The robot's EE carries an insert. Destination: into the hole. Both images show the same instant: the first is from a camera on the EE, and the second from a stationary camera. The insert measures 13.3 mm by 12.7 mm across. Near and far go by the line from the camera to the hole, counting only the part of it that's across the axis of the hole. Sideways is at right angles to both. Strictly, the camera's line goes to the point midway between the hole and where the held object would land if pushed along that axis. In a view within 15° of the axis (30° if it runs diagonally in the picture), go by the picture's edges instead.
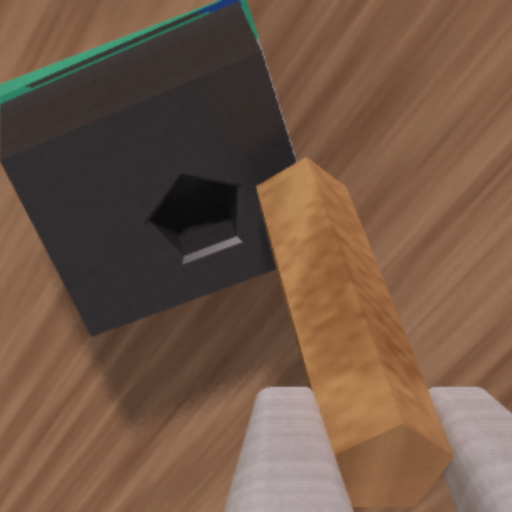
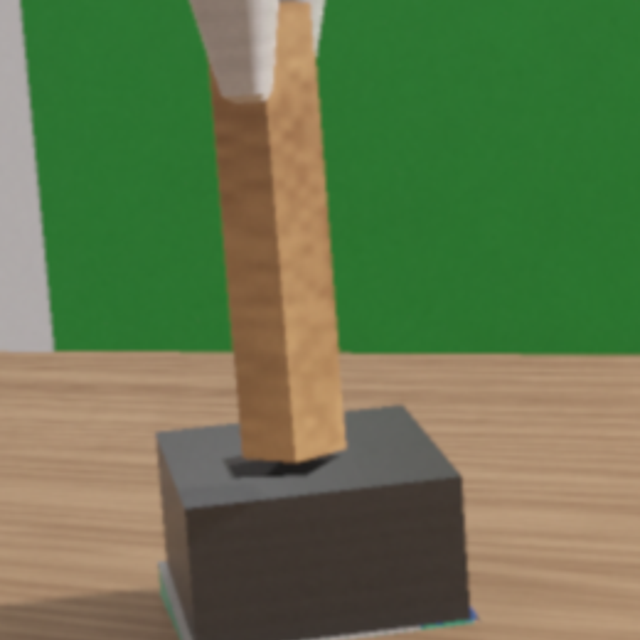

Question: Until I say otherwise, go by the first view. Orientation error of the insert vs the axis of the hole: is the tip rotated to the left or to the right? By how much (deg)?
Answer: Right, 2°
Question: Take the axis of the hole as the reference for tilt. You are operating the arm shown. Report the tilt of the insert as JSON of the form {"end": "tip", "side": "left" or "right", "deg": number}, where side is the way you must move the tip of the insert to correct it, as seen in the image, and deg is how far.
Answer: {"end": "tip", "side": "left", "deg": 2}
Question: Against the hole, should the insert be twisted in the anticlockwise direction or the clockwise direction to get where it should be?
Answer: anticlockwise
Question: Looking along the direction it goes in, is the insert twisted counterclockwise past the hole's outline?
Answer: No.
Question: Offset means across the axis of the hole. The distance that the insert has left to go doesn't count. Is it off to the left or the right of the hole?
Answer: right
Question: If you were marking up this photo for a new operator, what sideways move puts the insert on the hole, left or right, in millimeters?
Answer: Left, 15.1 mm
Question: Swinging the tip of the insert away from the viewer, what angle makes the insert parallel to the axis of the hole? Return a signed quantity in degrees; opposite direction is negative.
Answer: 0
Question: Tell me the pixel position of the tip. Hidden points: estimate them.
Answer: (298, 199)
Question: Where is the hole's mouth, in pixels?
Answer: (198, 218)
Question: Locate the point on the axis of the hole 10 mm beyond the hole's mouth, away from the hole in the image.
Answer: (207, 252)
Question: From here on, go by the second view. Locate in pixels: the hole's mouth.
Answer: (277, 462)
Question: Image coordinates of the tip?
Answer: (293, 449)
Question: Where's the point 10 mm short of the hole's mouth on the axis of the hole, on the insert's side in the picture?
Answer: (272, 391)
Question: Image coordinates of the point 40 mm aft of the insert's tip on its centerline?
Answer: (268, 142)
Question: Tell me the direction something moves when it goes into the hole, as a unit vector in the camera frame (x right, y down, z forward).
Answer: [0.07, 0.98, 0.18]
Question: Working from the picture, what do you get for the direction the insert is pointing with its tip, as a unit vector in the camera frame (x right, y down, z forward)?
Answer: [0.07, 0.99, 0.14]
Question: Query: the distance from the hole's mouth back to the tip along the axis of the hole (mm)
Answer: 5.7 mm
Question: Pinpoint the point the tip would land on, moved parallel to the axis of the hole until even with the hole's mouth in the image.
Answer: (296, 491)
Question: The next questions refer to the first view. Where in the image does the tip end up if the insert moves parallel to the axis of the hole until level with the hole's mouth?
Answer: (291, 180)
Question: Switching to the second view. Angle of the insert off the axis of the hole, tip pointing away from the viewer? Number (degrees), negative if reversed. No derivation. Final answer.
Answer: -2
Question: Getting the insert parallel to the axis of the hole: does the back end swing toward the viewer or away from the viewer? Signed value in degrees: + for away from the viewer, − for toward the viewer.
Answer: -2
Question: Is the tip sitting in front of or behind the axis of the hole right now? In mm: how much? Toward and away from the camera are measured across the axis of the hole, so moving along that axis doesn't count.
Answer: In front, 15.0 mm
